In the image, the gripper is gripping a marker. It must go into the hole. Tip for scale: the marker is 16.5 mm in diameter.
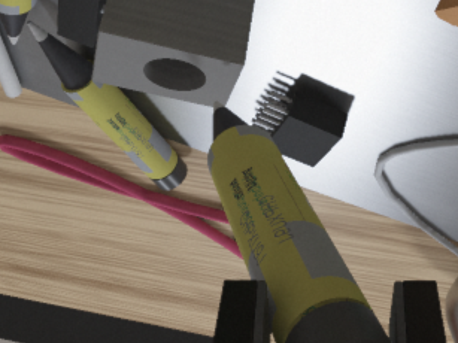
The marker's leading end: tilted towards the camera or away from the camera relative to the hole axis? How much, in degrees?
42° away
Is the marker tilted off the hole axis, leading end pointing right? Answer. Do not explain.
No
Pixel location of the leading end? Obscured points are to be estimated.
(216, 103)
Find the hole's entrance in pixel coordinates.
(174, 75)
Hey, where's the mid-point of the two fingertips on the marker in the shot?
(330, 304)
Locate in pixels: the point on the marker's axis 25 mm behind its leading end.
(235, 142)
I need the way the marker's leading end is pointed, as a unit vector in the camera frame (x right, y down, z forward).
[-0.32, -0.35, 0.88]
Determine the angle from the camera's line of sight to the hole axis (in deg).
61
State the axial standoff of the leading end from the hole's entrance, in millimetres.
7.0
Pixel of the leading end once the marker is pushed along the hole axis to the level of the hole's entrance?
(220, 81)
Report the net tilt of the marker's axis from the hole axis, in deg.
43
